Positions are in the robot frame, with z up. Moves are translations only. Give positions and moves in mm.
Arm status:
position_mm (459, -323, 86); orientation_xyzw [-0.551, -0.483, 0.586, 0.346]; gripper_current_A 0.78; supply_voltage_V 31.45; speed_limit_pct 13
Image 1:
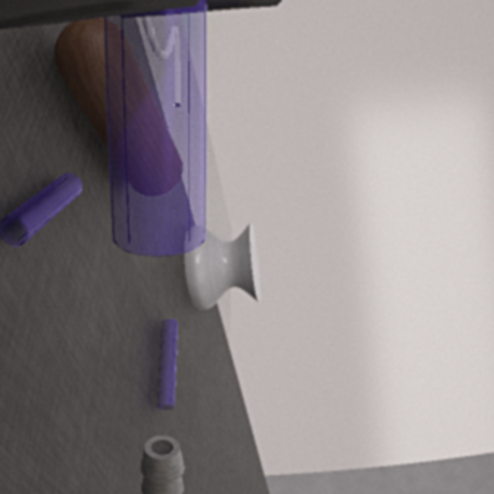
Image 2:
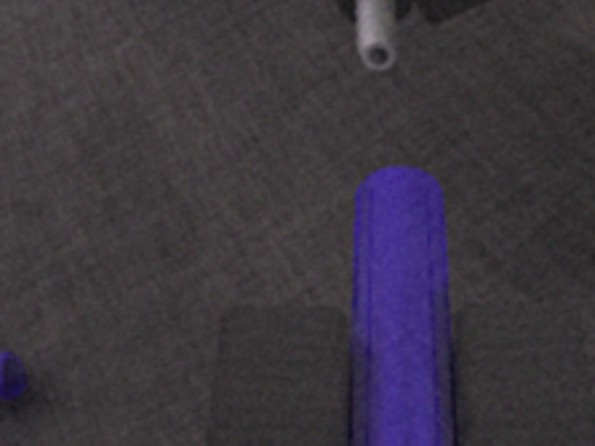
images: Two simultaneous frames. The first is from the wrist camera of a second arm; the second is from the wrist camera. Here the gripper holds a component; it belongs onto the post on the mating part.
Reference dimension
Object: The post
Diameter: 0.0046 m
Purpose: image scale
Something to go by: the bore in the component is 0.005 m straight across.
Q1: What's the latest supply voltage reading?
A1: 31.45 V
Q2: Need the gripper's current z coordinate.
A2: 86 mm
